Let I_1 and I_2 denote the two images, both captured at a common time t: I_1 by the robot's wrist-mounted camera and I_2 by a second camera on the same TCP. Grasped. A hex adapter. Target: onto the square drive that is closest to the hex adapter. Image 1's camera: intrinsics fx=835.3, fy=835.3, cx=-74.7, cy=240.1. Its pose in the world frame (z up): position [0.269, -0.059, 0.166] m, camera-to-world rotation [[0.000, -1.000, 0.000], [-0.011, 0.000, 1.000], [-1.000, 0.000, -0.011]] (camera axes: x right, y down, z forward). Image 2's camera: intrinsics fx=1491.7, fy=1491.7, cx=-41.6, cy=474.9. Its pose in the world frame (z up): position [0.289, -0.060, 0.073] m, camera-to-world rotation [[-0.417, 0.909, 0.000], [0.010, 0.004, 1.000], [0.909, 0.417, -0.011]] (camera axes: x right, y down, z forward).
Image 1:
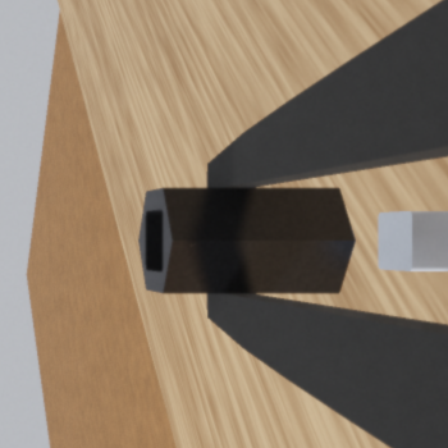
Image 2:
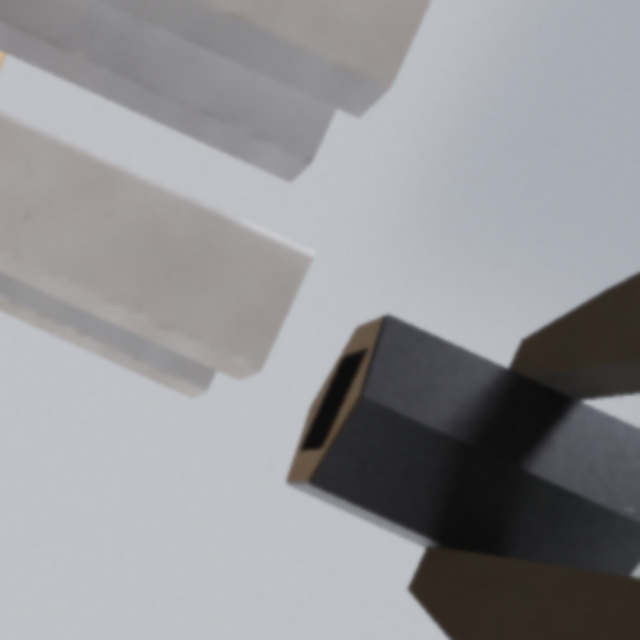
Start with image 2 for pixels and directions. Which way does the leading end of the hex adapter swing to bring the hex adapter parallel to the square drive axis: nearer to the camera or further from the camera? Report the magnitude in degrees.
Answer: 0°
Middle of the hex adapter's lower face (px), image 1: x=326, y=240
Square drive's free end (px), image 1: x=394, y=241
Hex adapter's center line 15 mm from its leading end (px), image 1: x=233, y=240
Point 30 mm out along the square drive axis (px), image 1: x=210, y=241
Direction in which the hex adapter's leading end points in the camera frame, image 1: [1.00, 0.00, 0.01]
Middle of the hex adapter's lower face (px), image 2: x=332, y=400
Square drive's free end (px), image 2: x=220, y=348
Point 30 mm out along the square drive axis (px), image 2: x=521, y=486
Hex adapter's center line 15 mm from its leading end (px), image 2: x=484, y=469
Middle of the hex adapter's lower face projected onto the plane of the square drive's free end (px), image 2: x=220, y=349
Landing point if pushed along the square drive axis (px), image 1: x=395, y=240
